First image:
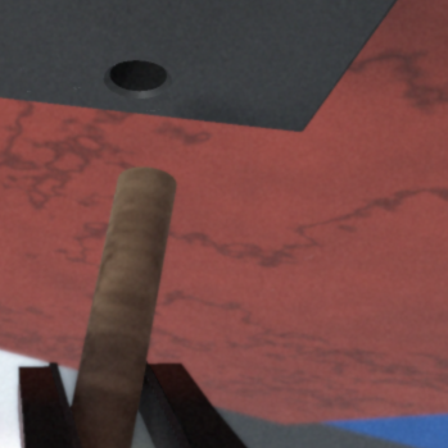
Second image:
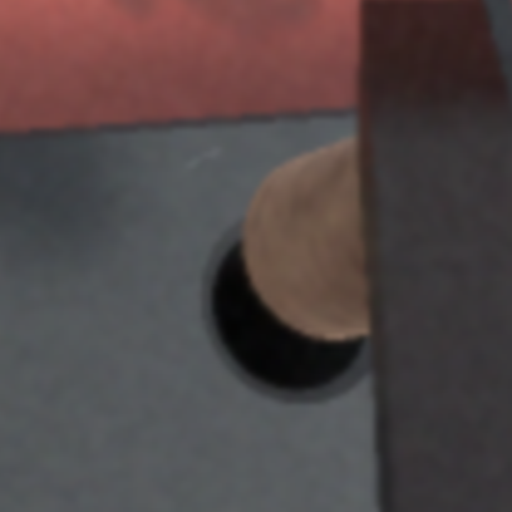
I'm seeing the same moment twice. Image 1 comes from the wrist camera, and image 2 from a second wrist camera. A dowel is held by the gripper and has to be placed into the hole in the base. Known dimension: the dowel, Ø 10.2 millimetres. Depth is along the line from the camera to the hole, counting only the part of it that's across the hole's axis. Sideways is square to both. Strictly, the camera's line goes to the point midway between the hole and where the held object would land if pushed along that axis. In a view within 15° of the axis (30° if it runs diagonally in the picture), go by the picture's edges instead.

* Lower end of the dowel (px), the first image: [146, 182]
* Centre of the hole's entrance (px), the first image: [137, 80]
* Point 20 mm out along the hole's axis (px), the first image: [121, 174]
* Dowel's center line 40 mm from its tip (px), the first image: [106, 394]
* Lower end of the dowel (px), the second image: [329, 245]
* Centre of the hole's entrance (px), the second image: [295, 303]
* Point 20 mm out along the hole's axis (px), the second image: [401, 242]
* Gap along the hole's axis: 21.0 mm
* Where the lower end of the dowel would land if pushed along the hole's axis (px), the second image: [226, 309]
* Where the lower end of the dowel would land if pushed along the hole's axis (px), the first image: [162, 82]
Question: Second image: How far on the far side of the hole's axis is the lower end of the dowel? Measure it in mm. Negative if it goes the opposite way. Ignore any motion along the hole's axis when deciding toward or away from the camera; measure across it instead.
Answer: -4.2
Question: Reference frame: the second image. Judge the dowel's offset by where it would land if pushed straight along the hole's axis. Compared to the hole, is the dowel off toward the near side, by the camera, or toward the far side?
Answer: Toward the near side, 4.2 mm.
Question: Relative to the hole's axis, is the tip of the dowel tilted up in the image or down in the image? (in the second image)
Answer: Up
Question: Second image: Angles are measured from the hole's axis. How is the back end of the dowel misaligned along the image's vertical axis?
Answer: Tilted down
